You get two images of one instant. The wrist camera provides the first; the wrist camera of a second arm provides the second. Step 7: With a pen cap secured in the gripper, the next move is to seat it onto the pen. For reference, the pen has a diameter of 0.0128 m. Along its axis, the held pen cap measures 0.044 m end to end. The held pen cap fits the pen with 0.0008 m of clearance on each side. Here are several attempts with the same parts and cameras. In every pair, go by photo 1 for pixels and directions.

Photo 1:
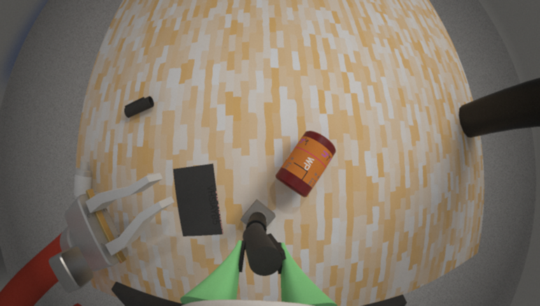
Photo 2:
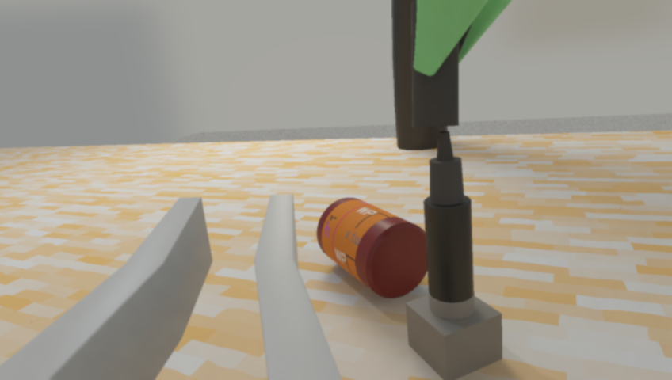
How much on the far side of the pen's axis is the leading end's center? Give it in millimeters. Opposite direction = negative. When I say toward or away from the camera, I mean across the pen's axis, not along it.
-3
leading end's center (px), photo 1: (254, 236)
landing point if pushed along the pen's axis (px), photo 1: (254, 235)

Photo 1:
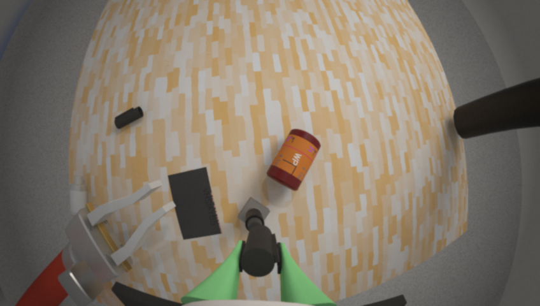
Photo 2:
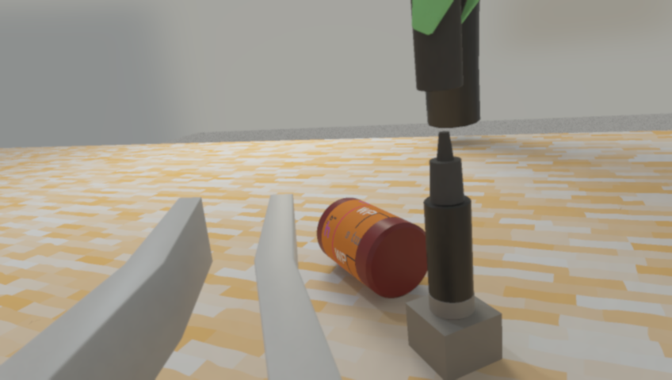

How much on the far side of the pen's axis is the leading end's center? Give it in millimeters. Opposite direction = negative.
-2
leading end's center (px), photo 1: (260, 235)
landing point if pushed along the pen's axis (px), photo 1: (259, 229)
